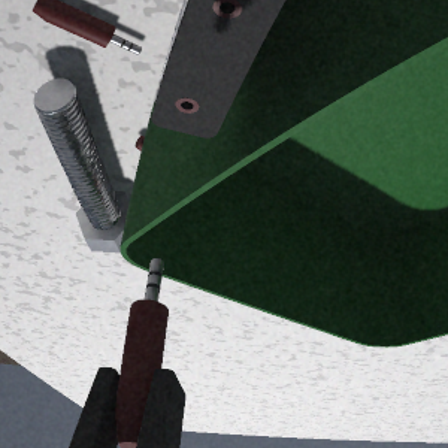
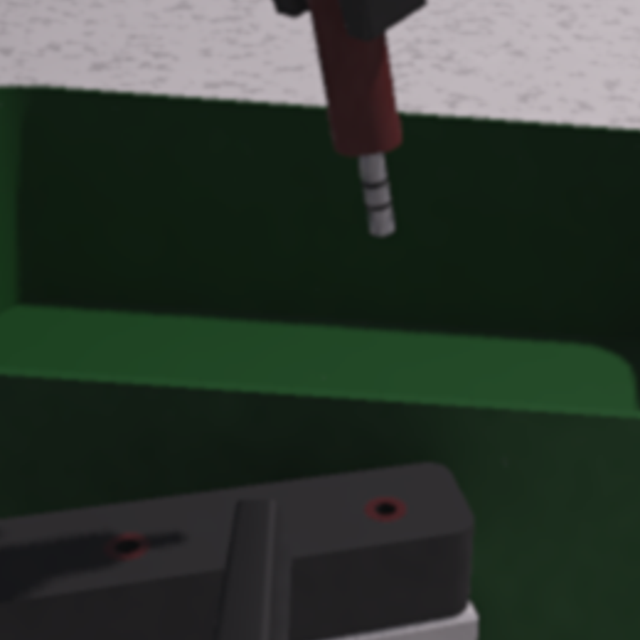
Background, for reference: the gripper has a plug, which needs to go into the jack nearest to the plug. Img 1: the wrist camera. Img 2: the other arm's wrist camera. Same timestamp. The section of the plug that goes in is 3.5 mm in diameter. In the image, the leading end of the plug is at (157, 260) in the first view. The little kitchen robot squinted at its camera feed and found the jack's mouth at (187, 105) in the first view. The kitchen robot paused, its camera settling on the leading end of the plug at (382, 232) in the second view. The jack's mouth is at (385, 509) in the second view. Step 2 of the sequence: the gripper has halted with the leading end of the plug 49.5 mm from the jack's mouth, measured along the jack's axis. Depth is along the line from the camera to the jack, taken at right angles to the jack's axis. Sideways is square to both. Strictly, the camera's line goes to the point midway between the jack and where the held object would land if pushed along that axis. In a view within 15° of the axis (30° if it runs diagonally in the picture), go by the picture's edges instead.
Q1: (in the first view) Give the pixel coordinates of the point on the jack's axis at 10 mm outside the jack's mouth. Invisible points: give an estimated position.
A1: (180, 133)
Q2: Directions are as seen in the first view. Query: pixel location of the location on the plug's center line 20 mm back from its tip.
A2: (146, 331)
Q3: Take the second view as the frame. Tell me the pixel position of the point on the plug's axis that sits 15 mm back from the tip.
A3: (366, 135)
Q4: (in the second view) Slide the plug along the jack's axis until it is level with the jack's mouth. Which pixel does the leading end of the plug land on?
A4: (379, 509)
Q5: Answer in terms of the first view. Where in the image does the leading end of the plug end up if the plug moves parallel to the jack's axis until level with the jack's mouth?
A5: (189, 103)
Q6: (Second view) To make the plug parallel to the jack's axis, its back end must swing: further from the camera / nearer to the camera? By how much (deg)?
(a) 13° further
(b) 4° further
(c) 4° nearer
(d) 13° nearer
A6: b
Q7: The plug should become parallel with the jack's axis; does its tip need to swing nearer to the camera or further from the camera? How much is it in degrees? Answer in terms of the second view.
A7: 4° nearer
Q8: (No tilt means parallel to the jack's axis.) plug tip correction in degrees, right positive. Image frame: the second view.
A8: -9
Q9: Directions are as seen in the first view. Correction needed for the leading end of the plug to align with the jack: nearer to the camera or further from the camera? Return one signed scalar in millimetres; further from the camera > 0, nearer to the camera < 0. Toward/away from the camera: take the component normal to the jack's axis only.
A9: 1.0
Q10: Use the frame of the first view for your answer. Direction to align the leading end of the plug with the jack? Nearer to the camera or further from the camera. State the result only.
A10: Further
